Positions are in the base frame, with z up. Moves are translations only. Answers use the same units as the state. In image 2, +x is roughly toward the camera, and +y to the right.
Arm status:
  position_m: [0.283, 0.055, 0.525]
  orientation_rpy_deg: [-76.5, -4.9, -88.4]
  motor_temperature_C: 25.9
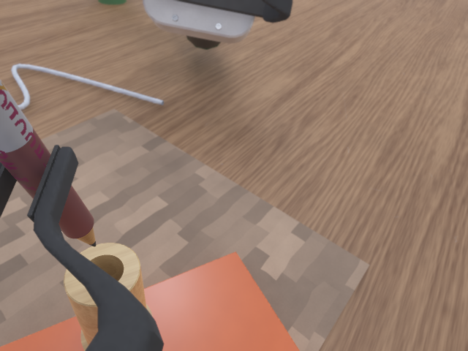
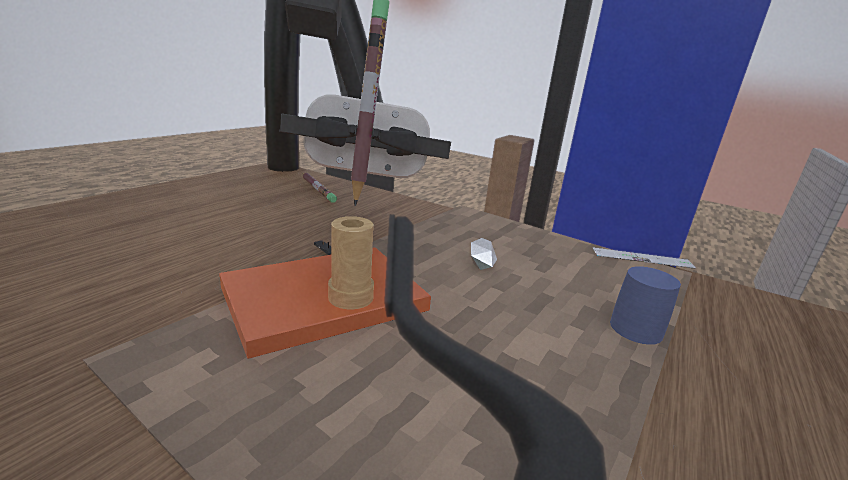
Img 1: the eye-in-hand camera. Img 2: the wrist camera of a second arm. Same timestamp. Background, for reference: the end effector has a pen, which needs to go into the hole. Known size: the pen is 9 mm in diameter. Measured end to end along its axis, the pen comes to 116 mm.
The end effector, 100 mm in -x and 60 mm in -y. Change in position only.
[-0.100, -0.060, 0.000]
